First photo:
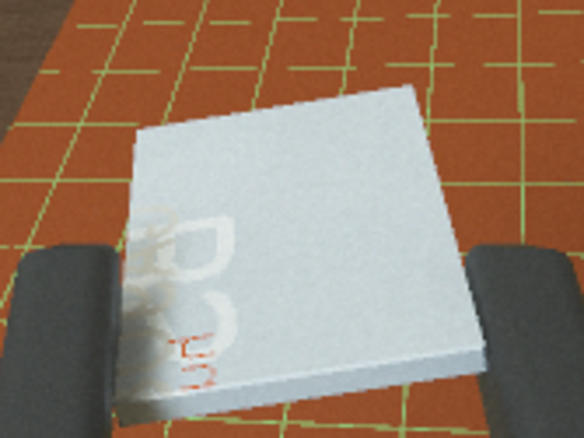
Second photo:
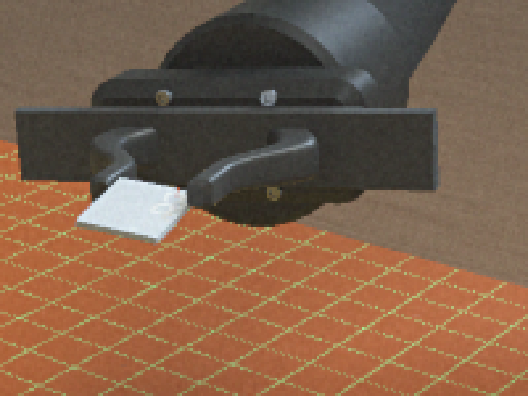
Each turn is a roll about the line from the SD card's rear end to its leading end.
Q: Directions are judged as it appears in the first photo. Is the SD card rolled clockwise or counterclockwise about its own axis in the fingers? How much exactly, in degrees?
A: counterclockwise, 10 degrees
